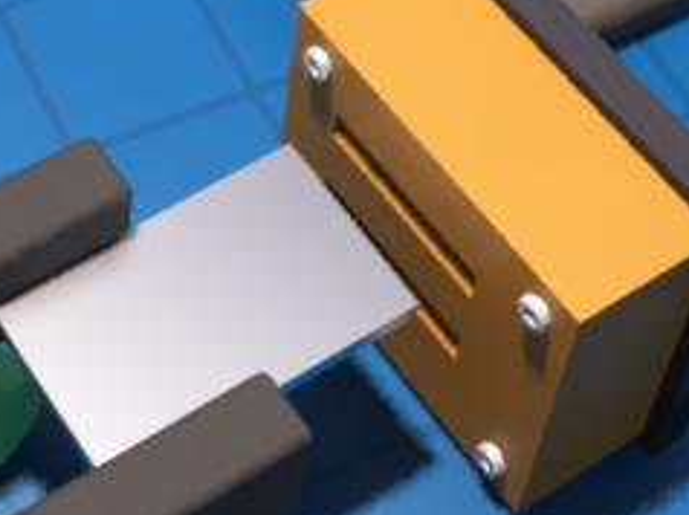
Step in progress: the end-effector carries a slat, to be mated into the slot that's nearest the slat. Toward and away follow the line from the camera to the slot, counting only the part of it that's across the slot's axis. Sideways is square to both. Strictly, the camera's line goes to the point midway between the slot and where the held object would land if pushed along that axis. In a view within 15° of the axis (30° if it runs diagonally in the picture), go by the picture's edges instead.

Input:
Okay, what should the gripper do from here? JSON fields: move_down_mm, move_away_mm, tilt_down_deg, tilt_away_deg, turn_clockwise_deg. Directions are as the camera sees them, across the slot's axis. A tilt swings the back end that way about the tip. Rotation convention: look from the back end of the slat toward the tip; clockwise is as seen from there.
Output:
{"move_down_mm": 0.4, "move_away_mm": -0.1, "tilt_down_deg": 0, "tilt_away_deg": 0, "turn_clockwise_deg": -2}
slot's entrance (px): [402, 203]
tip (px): [352, 227]
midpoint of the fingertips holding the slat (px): [191, 319]
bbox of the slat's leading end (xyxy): [288, 142, 420, 316]
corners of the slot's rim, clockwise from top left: [337, 116], [474, 276], [470, 294], [334, 135]
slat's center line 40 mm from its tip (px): [67, 388]
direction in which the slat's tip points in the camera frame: [0.85, -0.39, 0.36]
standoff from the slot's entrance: 7.1 mm
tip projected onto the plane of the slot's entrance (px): [400, 200]
